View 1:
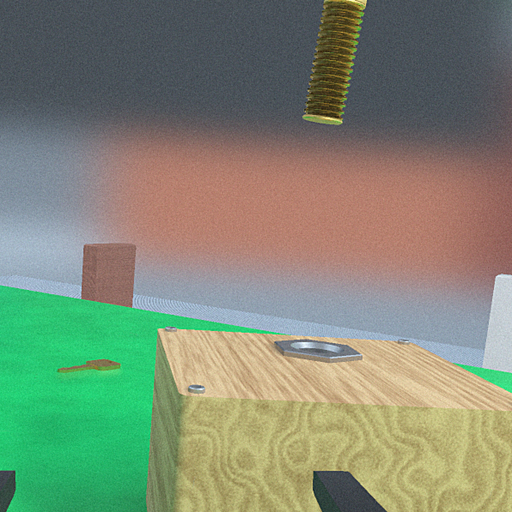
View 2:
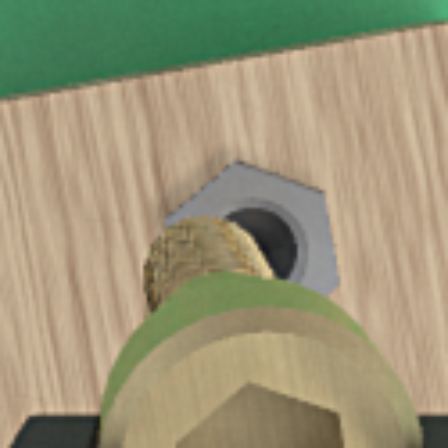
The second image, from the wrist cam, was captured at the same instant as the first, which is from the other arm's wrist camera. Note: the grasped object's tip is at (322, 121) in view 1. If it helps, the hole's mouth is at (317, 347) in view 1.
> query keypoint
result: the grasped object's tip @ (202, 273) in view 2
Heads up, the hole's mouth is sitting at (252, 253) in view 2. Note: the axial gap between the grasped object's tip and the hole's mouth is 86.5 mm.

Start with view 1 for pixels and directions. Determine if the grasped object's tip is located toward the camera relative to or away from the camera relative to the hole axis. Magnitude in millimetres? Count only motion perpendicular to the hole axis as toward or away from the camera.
Away, 9.4 mm
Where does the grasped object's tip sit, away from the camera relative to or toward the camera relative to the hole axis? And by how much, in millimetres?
Away, 9.4 mm
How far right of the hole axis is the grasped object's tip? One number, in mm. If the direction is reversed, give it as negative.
-7.2
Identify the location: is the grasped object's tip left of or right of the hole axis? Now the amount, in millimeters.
Left, 7.2 mm
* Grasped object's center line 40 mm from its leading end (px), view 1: (343, 12)
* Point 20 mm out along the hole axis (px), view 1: (322, 297)
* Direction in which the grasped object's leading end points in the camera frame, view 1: [-0.16, 0.97, 0.20]
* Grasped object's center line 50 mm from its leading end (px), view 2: (229, 361)
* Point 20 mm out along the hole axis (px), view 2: (252, 270)
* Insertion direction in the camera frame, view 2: [-0.01, -0.06, 1.00]
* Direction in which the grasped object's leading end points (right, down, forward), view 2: [-0.10, -0.08, 0.99]
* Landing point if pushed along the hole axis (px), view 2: (219, 199)
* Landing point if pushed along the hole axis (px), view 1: (299, 341)
